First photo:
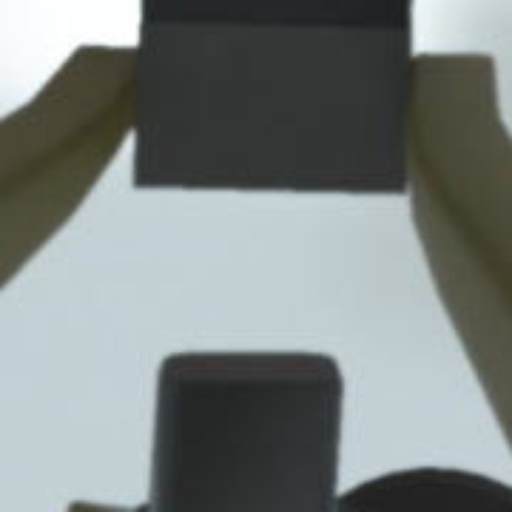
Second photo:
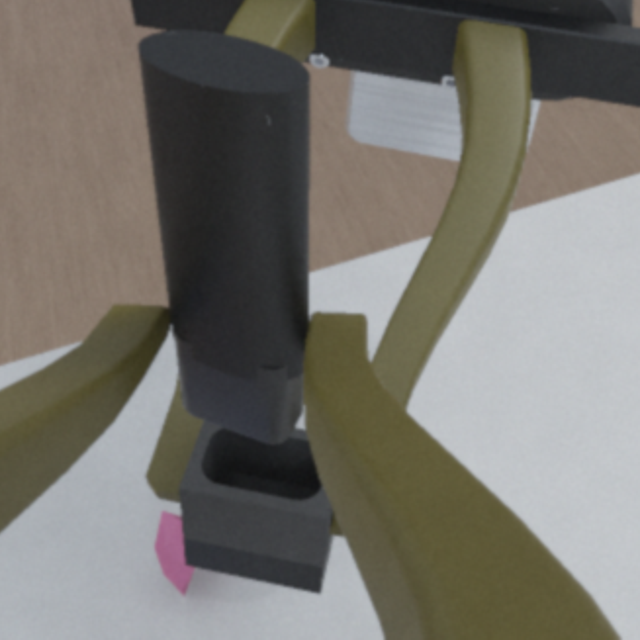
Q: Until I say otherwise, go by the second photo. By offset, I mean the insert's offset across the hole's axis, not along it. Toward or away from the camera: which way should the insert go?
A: Away from the camera
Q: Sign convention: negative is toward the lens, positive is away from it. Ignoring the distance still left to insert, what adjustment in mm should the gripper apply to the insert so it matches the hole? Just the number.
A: 3
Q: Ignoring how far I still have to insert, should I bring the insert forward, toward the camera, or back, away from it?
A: I should bring it back.
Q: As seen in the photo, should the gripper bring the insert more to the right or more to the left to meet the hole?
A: It should bring it more to the right.
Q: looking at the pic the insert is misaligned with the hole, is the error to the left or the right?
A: to the left
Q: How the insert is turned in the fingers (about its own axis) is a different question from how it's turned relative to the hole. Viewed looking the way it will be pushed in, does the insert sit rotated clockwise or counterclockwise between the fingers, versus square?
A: clockwise
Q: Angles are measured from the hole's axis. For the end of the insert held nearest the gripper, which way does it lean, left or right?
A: left
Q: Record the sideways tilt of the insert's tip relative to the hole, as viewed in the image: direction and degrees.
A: Right, 2°
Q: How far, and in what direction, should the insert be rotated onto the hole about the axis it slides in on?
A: 11 degrees counterclockwise
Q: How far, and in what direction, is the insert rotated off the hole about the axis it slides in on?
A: 11 degrees clockwise
